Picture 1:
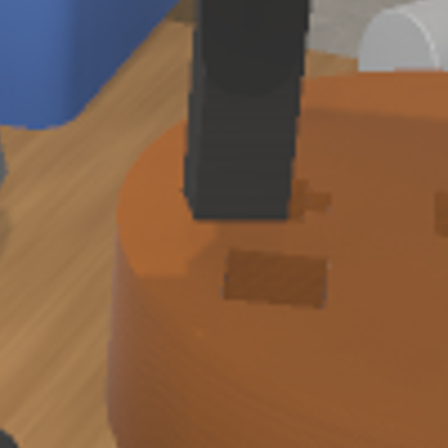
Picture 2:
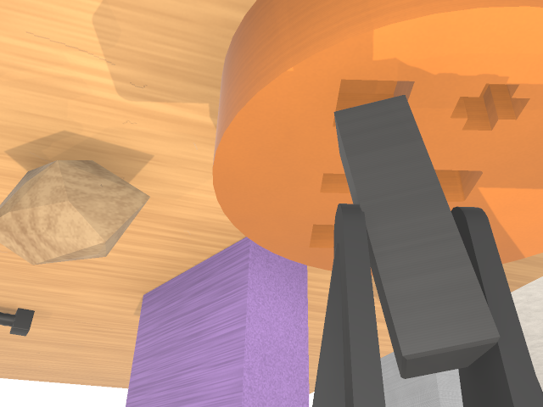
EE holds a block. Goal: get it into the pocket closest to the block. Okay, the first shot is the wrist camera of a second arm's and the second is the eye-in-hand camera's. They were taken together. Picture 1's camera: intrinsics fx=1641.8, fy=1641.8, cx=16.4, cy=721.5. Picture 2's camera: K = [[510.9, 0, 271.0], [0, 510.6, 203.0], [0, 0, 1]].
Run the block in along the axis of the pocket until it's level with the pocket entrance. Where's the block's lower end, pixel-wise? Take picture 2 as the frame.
[365, 80]
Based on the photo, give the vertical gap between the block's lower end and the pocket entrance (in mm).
12.9 mm
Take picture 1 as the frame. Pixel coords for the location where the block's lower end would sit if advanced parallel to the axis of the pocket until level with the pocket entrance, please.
[225, 281]
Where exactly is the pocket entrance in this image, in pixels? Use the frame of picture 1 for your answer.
[275, 278]
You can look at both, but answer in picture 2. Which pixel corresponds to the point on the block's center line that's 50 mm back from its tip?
[444, 351]
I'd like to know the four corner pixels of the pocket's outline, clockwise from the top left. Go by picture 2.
[341, 79], [414, 81], [398, 128], [332, 126]
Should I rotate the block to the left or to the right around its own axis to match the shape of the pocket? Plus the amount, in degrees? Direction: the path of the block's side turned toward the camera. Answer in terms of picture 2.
right, 12 degrees
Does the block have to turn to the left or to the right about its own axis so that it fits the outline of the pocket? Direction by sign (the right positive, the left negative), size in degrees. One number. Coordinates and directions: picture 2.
12
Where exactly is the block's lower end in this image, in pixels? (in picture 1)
[233, 208]
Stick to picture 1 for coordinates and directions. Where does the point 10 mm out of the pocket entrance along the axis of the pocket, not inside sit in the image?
[283, 222]
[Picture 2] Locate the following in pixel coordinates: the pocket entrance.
[371, 105]
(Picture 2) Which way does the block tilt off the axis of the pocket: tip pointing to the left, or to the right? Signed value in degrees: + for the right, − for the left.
-10
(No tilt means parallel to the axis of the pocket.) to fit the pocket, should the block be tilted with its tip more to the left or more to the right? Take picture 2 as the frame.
right
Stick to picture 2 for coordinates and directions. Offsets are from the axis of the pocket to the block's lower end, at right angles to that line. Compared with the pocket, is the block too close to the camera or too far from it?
Too close
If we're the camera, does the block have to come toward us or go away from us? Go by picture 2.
away from us
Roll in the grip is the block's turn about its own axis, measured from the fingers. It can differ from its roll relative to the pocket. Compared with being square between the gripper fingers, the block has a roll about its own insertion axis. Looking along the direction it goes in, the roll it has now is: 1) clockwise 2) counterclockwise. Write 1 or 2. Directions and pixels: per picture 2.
2
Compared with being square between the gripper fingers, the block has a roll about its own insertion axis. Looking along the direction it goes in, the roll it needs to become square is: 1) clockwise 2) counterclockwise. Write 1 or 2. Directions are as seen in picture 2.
1
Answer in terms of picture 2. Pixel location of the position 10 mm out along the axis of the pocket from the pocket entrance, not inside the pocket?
[374, 137]
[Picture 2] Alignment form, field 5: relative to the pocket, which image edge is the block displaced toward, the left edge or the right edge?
Left edge
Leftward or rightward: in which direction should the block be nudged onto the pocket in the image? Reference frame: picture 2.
Rightward
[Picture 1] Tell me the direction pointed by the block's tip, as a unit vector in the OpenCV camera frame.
[-0.01, 0.82, 0.57]
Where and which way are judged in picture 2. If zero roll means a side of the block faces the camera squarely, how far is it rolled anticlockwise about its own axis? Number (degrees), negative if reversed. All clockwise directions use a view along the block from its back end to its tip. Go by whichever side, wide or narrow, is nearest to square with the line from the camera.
-9
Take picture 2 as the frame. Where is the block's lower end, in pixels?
[369, 124]
